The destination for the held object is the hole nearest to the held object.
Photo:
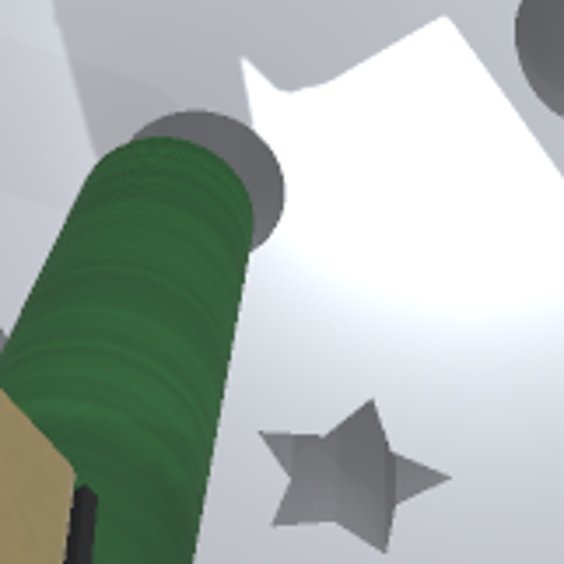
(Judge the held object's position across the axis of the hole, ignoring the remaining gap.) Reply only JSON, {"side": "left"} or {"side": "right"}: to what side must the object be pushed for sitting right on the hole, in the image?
{"side": "right"}
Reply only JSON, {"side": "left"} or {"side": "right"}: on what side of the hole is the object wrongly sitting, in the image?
{"side": "left"}
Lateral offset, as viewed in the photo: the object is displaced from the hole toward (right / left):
Left
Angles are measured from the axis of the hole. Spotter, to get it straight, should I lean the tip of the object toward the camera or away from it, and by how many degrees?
Toward the camera, 3°
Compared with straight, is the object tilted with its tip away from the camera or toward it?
It's tilted with its tip away from the camera.
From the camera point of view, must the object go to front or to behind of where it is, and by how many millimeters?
To behind, 1 mm
